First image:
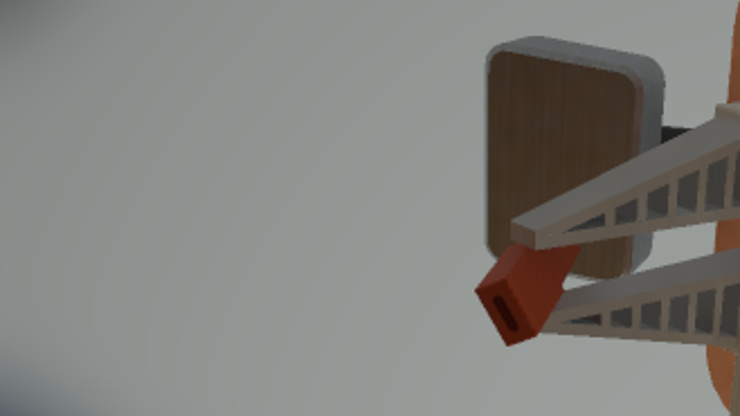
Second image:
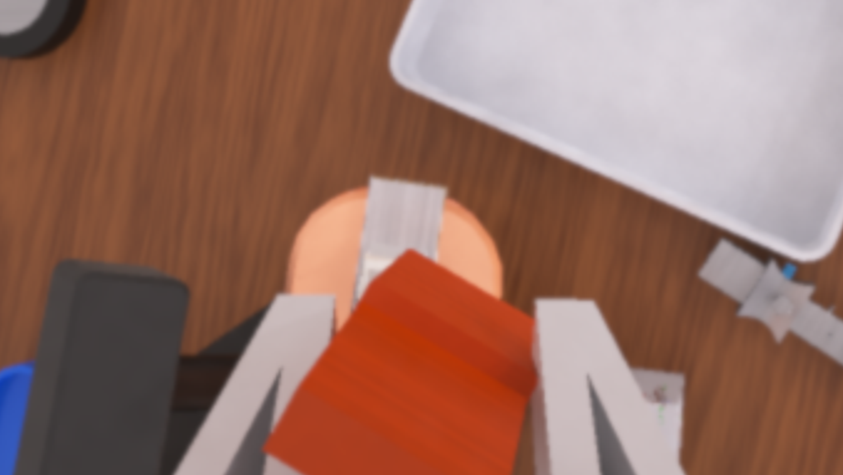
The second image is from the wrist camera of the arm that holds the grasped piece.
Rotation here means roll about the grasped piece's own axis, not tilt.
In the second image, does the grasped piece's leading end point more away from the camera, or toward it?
Away

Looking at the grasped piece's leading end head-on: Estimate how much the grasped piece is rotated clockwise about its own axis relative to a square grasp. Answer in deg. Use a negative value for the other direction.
-28

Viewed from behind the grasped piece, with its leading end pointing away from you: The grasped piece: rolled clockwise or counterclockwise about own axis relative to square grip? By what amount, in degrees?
Clockwise, 28 deg
